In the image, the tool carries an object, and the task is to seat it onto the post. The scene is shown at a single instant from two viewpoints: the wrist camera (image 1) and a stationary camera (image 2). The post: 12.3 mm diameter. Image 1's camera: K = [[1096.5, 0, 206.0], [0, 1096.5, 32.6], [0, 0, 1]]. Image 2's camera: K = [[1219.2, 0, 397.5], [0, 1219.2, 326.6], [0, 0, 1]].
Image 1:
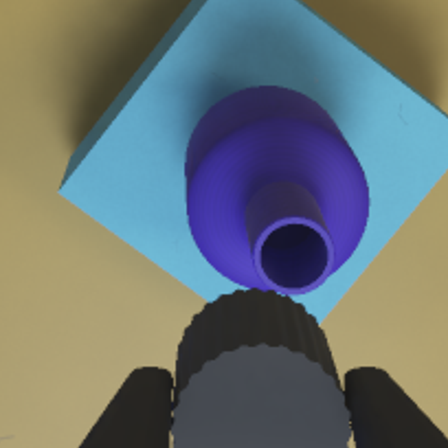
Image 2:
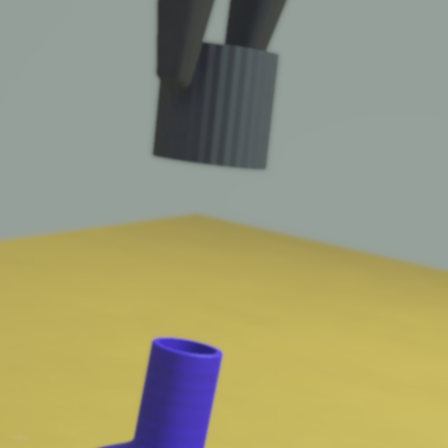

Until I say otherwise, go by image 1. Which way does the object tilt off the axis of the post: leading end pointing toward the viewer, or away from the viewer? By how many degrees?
4.8° away

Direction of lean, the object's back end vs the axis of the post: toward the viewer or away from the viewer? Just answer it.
toward
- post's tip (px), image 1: [294, 256]
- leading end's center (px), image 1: [253, 363]
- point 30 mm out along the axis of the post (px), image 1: [321, 345]
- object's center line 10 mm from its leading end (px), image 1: [257, 398]
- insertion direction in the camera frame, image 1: [-0.03, -0.15, 0.99]
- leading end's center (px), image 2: [209, 162]
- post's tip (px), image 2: [187, 346]
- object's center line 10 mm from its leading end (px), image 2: [216, 99]
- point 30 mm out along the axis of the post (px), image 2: [221, 174]
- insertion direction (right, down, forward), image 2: [-0.21, 0.97, 0.15]
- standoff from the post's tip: 32 mm
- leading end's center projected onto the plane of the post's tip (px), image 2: [172, 353]
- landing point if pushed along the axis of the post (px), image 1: [237, 264]
